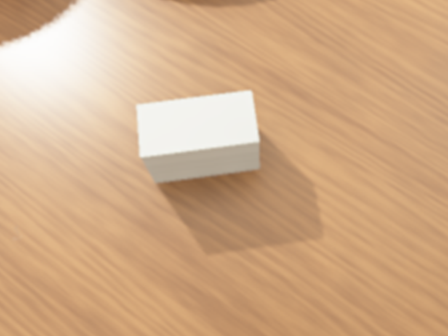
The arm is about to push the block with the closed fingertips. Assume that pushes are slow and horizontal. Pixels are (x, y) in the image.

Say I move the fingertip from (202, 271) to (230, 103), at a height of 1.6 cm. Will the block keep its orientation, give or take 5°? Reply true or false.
false
